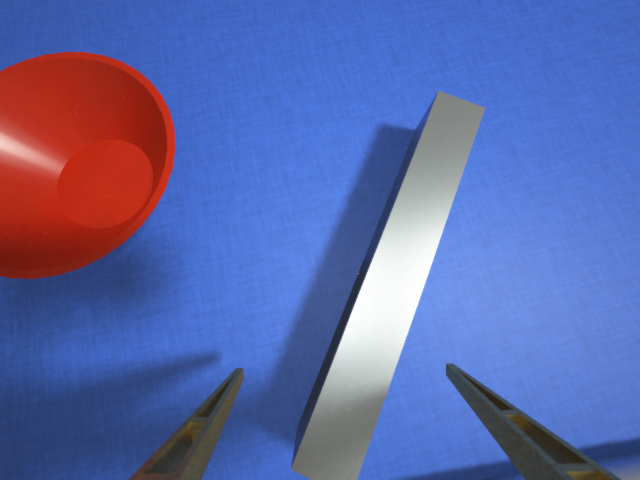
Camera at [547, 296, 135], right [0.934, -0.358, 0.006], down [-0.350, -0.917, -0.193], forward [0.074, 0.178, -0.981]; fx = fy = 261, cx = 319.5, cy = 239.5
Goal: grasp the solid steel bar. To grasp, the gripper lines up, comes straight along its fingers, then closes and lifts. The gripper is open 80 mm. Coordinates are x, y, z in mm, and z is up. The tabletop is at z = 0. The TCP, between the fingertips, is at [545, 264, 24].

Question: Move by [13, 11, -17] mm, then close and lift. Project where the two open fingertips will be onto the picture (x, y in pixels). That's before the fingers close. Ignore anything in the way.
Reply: [273, 328] and [442, 324]

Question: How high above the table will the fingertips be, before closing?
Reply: 7 mm

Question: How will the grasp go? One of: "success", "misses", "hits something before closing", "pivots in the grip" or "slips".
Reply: pivots in the grip

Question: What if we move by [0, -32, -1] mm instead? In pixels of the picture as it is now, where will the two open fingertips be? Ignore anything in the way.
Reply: [270, 458] and [482, 453]

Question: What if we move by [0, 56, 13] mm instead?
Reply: [189, 236] and [397, 233]

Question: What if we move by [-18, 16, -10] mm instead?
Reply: [198, 346] and [381, 342]

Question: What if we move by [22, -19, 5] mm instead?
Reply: [314, 407] and [530, 402]
